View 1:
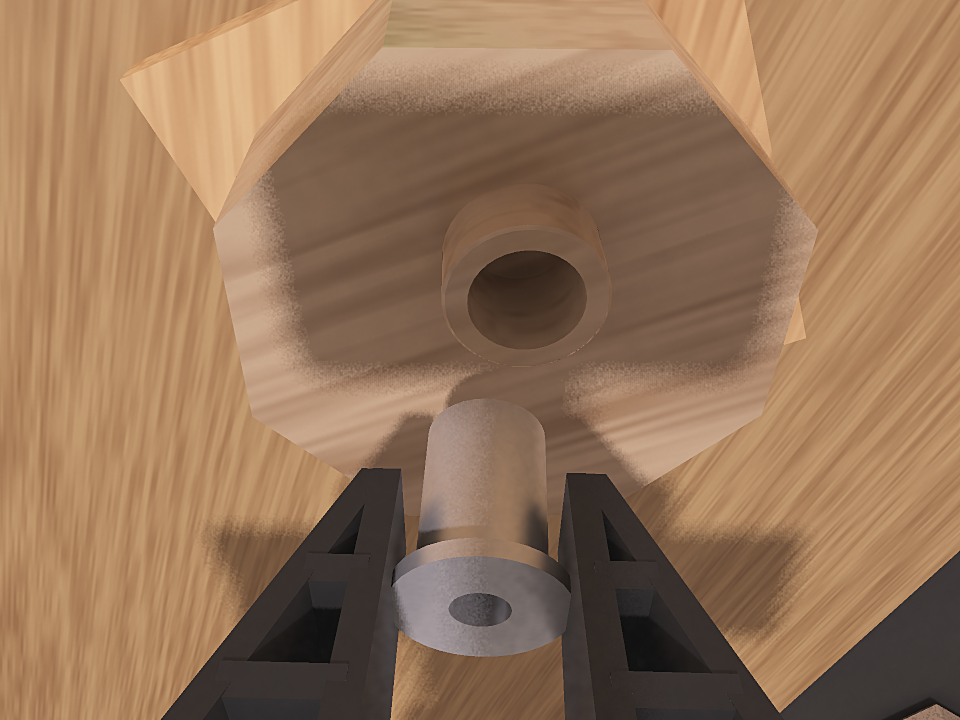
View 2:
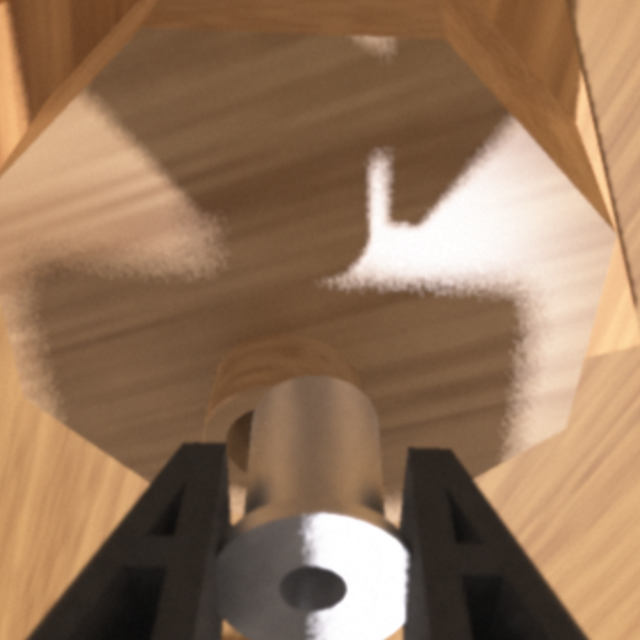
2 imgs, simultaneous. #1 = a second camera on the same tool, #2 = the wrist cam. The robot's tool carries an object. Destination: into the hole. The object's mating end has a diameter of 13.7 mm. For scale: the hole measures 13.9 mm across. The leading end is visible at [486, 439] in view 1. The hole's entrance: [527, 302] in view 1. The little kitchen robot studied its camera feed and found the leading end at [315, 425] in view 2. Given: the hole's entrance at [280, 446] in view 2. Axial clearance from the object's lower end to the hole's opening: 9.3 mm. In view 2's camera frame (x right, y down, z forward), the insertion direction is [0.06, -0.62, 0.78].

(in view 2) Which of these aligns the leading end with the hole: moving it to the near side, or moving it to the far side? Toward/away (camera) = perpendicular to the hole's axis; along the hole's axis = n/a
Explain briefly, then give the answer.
View 2: leading end at [315, 425], hole at [280, 446]
View 1: leading end at [486, 439], hole at [527, 302]
Let g be the gap along the axis, d the offset away from view 2's camera, and s the offset to the right in view 2
s ≈ 3.7 mm
In view 2 it looks -2.7 mm out along the axis: 0.72 g + 0.69 d - 0.02 s = -2.7
In view 1 it looks 15.4 mm out along the axis: 0.57 g - 0.8 d - 0.18 s = 15.4
Solving: g = 9.3 mm, d = -13.5 mm
=> Far side
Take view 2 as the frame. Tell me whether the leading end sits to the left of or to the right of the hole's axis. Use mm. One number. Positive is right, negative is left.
3.7
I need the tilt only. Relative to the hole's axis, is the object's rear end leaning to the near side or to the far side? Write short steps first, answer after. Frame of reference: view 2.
If it were straight, the object would be seen about 44° from end-on
It's seen about 40° from end-on
Its rear end leans 44 - 40 = 4° to the near side, so its leading end points to the far side
=> Near side
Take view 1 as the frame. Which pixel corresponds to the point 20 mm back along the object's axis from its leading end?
[481, 589]
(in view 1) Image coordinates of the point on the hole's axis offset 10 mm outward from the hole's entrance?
[533, 355]
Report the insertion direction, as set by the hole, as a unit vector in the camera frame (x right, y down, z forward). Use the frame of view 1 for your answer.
[-0.02, -0.63, 0.78]
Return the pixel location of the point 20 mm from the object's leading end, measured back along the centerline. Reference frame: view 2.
[314, 569]
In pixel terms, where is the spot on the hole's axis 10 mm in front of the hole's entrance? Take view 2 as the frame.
[272, 508]
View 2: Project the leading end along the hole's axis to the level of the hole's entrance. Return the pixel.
[320, 369]
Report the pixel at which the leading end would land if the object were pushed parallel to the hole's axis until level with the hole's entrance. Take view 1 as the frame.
[484, 388]
